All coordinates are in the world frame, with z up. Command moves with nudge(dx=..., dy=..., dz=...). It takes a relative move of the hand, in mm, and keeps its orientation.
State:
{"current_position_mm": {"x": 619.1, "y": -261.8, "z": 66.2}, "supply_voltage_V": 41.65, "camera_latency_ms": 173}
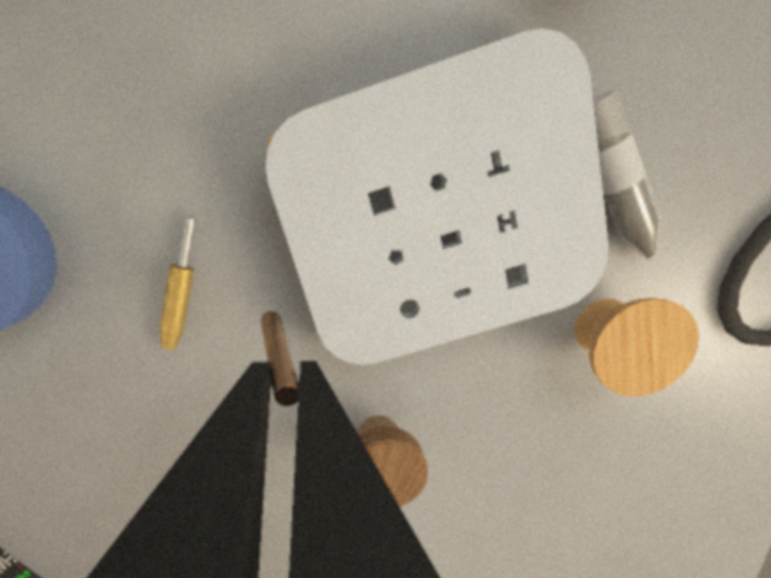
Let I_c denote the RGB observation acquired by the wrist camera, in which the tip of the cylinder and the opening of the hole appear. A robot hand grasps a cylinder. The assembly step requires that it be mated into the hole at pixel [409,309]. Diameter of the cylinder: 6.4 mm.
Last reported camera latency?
173 ms
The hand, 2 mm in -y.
nudge(dx=0.0, dy=-2.0, dz=0.0)
